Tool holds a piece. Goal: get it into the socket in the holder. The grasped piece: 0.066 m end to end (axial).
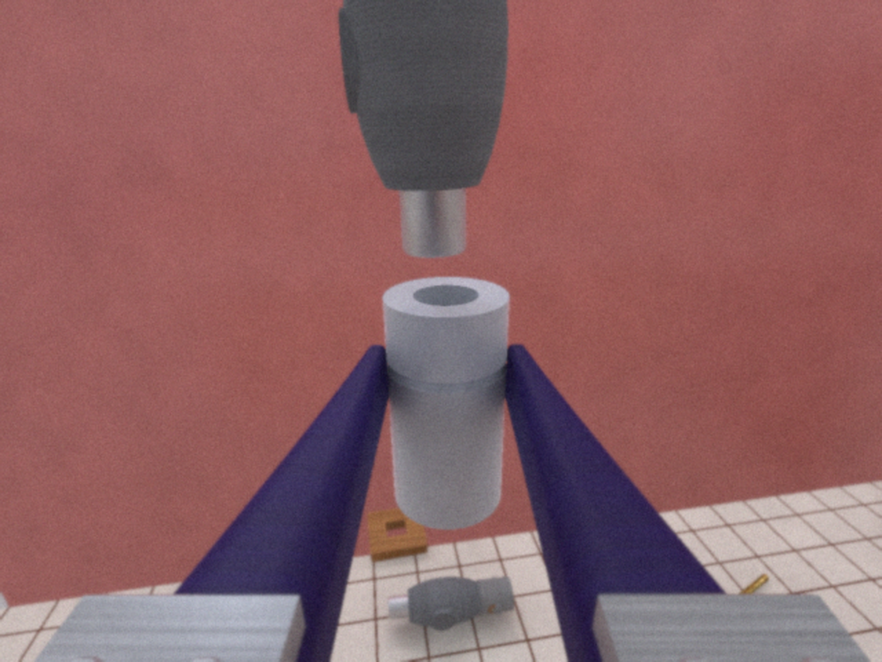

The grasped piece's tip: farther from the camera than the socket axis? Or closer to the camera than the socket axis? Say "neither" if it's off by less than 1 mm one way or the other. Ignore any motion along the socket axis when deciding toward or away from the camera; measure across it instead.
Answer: neither
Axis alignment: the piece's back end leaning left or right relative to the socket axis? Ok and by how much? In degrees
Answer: left, 1.2 degrees
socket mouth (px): [446, 294]
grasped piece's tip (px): [434, 249]
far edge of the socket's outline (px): [445, 284]
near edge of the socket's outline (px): [446, 305]
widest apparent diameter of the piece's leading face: 60 px
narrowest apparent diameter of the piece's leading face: 14 px
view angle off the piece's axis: 76.3 degrees
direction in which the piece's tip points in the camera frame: [0.03, 0.92, 0.40]
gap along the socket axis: 8 mm
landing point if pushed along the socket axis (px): [435, 294]
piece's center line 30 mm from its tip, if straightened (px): [431, 42]
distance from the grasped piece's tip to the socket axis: 2 mm
